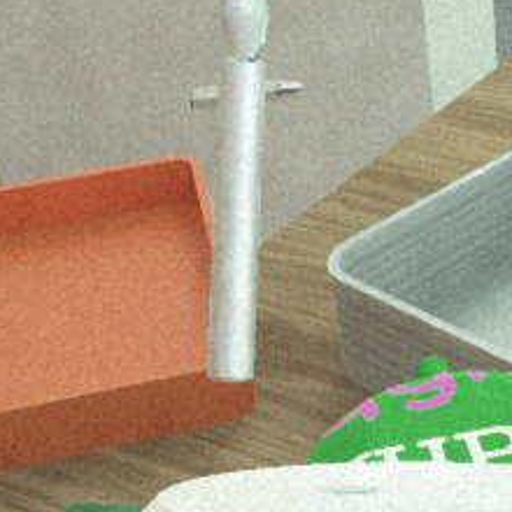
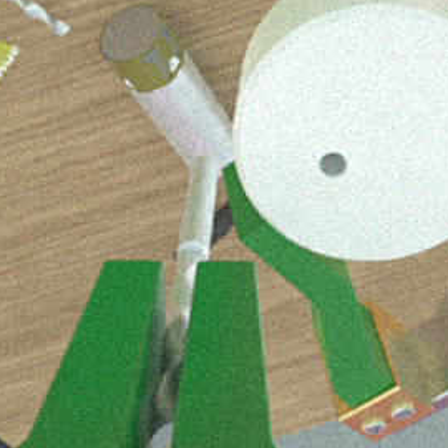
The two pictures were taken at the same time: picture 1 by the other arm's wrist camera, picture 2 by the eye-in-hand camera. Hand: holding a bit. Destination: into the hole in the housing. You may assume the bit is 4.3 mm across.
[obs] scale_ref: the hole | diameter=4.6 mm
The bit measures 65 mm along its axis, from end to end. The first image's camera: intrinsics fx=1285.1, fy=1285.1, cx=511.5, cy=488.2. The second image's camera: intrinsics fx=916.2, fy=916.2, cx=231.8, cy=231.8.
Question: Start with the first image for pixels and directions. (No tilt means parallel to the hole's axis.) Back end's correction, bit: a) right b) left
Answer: b

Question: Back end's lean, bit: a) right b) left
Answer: a

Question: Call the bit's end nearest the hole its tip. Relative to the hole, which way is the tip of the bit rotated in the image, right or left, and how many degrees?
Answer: Left, 3 degrees

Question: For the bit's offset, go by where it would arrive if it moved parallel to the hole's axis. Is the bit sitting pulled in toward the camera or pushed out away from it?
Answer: Pushed out away from the camera, 18 mm.

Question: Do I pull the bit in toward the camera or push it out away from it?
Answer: Pull it in toward the camera, 18 mm.

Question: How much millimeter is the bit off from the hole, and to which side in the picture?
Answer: 10 mm to the left

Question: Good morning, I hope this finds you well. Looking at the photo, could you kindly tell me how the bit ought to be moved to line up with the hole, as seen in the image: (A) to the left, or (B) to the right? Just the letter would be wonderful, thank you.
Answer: B
